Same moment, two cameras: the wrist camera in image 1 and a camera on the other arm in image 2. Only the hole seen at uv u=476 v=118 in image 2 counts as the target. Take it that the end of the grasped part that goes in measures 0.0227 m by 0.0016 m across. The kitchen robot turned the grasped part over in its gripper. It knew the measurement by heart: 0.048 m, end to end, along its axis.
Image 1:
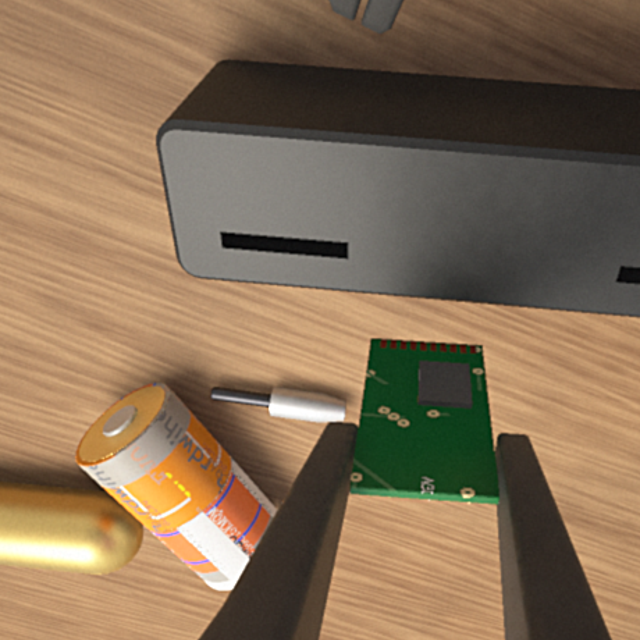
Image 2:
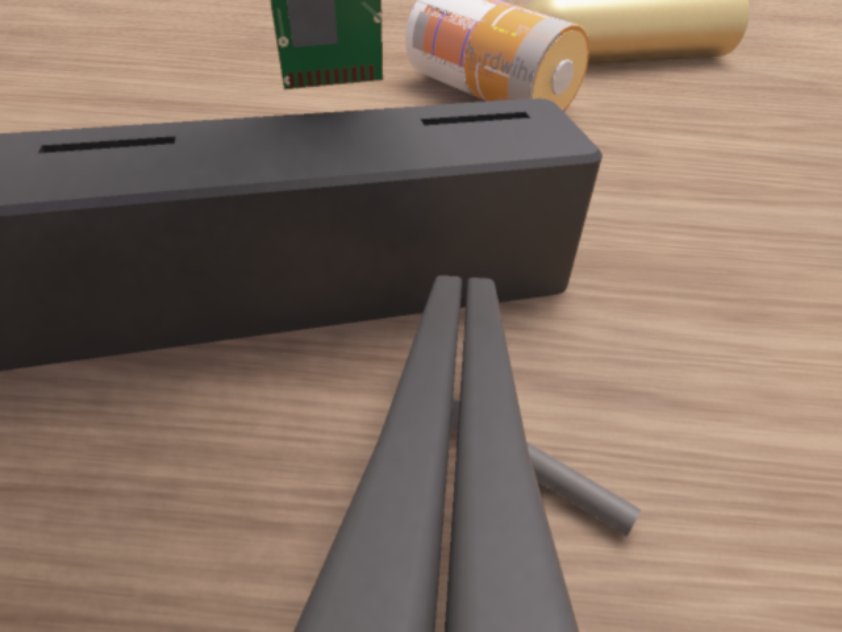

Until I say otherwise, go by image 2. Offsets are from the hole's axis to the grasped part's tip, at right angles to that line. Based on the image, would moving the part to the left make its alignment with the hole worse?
Yes
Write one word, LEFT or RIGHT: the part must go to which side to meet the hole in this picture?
RIGHT
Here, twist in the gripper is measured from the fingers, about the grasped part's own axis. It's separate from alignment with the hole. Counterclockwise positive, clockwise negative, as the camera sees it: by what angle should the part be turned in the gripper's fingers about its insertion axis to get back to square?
2°
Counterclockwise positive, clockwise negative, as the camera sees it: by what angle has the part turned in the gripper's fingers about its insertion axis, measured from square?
-2°
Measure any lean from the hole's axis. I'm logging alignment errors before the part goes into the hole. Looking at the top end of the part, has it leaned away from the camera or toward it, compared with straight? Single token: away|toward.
toward
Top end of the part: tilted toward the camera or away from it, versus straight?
Toward
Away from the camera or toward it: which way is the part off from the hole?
away
